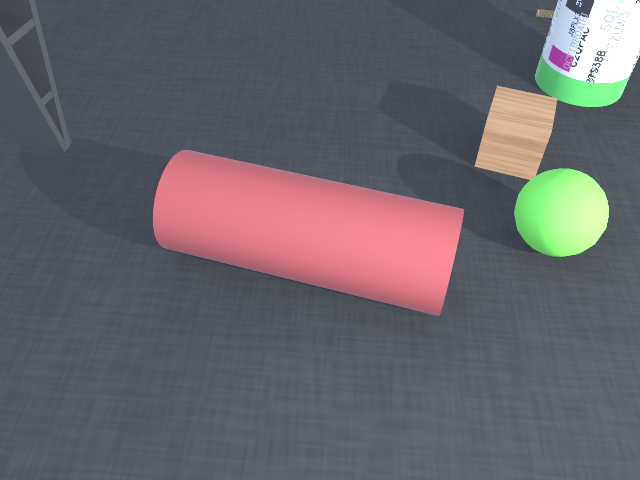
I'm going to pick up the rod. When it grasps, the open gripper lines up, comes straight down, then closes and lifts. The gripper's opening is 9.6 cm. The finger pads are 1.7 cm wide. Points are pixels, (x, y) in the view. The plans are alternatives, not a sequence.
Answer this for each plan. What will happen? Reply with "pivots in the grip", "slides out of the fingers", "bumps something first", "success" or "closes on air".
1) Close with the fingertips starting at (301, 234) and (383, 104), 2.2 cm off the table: bumps something first
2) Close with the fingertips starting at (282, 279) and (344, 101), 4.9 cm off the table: closes on air
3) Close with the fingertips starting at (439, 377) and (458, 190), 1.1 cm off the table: success
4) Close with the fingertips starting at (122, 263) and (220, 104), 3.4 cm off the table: slides out of the fingers
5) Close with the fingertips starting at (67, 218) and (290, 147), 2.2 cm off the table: slides out of the fingers
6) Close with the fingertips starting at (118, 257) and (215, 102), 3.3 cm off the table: slides out of the fingers
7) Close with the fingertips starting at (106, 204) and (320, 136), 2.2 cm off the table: slides out of the fingers
